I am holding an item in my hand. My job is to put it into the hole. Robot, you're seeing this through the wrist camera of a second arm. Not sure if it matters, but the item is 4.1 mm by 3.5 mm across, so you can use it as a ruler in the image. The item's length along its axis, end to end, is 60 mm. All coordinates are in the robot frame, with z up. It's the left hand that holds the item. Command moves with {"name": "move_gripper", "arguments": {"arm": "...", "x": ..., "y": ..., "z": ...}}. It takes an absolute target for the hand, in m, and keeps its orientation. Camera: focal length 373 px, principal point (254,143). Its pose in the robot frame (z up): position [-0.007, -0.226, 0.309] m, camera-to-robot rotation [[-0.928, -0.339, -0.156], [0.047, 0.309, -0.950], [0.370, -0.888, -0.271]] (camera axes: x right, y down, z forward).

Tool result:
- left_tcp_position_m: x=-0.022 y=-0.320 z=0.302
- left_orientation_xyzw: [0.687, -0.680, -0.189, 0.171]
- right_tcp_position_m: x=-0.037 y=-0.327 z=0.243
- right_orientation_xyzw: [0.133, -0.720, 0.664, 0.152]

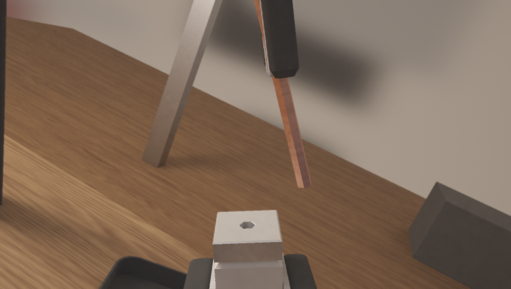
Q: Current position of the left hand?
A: x=-0.022 y=-0.320 z=0.302
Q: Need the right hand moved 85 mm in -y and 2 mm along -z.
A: {"name": "move_gripper", "arguments": {"arm": "right", "x": -0.037, "y": -0.412, "z": 0.241}}
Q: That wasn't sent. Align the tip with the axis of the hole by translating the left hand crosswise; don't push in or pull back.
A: {"name": "move_gripper", "arguments": {"arm": "left", "x": -0.007, "y": -0.319, "z": 0.296}}
